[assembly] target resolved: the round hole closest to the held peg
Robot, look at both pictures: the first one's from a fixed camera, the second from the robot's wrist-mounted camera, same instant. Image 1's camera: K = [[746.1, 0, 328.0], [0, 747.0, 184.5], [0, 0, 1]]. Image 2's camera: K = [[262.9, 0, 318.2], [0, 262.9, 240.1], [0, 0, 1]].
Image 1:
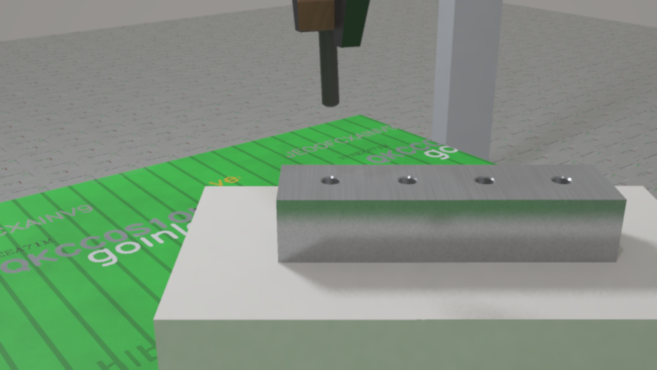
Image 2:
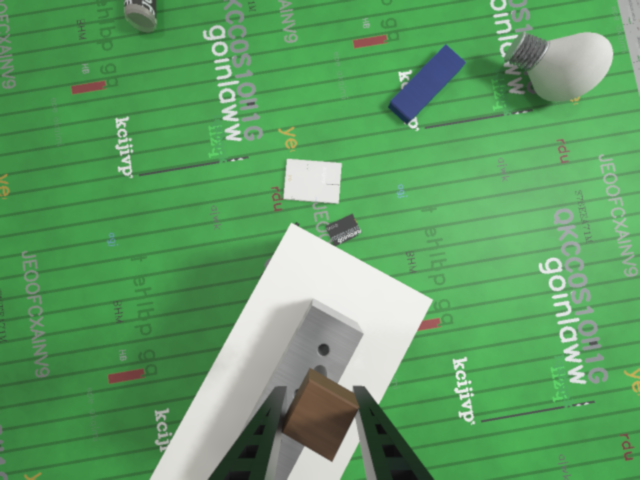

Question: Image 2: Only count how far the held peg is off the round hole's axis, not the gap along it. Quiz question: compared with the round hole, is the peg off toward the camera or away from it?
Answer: Toward it
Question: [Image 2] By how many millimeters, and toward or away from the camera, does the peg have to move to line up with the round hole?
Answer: 1.2 mm away from the camera.
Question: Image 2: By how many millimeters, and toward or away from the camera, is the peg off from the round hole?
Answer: 1.2 mm toward the camera.
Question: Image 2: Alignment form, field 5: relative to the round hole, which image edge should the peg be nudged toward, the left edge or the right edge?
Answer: Right edge
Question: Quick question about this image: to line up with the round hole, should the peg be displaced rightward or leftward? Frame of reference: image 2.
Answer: It should be displaced rightward.
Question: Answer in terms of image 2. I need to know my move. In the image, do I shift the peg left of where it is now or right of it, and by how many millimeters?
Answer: Right of it, 2.1 mm
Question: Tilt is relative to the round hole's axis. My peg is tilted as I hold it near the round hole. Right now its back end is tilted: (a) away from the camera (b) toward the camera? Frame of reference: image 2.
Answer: b
